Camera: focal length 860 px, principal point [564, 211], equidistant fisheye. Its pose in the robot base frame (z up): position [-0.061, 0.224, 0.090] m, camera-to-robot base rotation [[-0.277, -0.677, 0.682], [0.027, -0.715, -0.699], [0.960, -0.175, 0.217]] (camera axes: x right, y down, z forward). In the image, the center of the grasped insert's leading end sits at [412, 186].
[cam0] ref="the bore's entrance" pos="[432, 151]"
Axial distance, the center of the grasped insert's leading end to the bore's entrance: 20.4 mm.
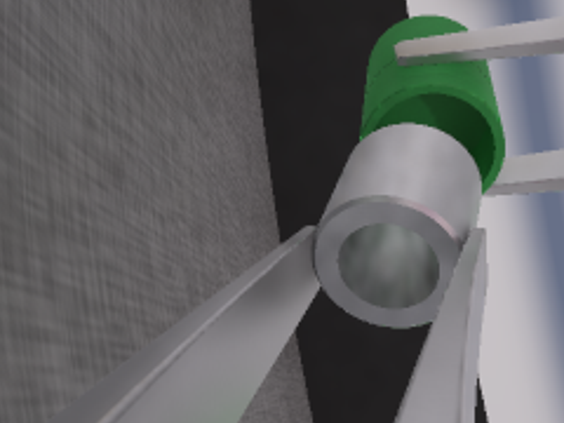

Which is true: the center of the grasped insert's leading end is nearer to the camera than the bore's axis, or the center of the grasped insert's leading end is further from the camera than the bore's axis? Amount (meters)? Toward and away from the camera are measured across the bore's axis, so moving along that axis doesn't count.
0.003 m nearer
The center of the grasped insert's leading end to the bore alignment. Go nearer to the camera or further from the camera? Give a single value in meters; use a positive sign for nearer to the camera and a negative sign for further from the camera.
-0.003
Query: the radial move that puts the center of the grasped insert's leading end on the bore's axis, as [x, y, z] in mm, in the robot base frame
[-1.3, -3.3, 3.9]
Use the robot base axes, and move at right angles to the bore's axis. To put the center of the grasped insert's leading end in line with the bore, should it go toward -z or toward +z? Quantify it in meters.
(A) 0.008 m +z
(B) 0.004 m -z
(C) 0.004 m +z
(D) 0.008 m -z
C
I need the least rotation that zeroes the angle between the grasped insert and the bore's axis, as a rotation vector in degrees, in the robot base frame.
[2, 9, 0]
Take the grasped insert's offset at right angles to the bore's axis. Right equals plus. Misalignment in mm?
-4 mm
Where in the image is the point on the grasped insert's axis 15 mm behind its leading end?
[399, 230]
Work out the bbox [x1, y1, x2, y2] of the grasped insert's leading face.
[344, 124, 481, 244]
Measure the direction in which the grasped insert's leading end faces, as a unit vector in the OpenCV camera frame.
[0.00, -0.52, 0.86]
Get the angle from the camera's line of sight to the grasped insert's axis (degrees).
31
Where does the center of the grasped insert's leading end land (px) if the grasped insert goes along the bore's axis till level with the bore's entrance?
[411, 138]
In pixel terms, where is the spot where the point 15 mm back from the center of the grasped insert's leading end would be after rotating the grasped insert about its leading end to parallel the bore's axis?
[413, 229]
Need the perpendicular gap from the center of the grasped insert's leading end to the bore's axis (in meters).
0.005
